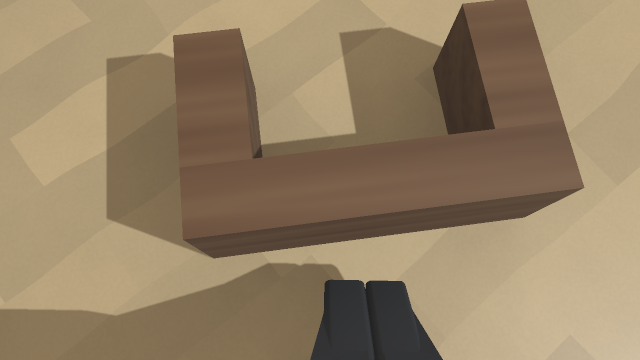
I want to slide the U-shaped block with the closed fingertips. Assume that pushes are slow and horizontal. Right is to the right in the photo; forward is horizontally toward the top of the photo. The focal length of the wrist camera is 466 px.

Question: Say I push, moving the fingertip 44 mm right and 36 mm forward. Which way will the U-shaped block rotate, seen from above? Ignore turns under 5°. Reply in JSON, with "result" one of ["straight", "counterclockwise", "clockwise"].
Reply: {"result": "counterclockwise"}

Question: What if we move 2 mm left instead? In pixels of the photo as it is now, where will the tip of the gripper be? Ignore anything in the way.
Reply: (351, 305)

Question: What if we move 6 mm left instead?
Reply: (335, 305)
